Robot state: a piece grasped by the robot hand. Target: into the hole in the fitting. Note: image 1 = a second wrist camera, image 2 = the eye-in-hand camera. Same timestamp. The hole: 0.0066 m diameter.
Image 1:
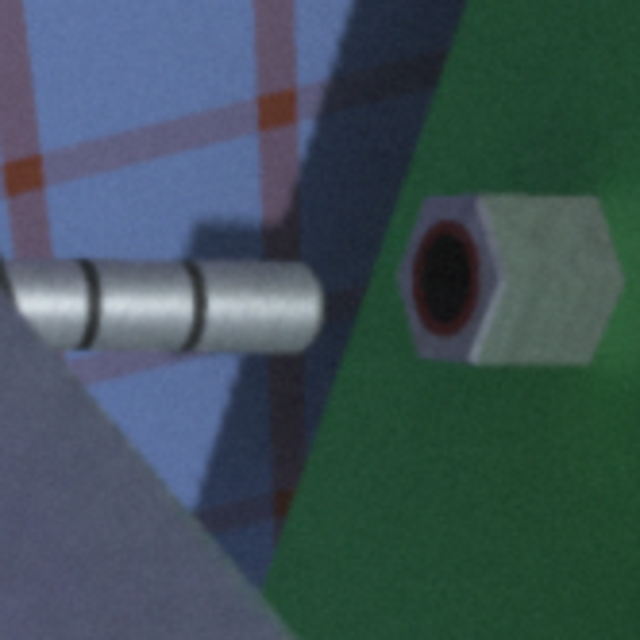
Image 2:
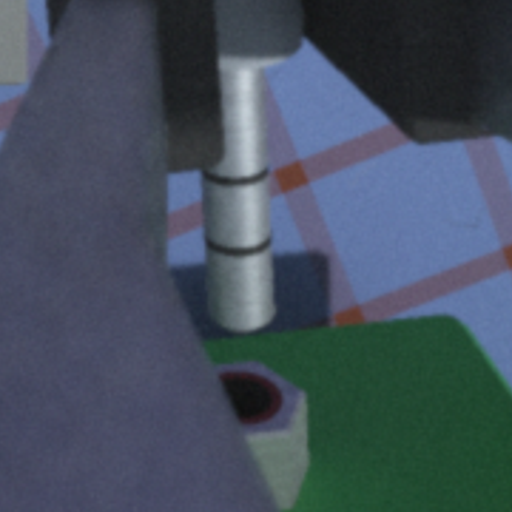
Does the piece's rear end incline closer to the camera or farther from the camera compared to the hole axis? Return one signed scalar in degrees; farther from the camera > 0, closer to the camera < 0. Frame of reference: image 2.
0
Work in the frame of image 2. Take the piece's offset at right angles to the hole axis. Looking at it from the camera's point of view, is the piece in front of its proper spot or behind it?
front
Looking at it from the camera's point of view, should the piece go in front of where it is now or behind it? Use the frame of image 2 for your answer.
behind
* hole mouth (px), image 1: (445, 278)
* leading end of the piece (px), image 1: (308, 307)
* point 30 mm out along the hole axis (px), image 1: (50, 273)
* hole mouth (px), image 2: (239, 397)
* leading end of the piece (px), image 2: (241, 318)
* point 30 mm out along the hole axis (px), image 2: (227, 139)
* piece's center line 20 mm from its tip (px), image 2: (232, 137)
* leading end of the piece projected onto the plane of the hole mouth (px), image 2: (245, 420)
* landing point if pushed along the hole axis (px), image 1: (467, 308)
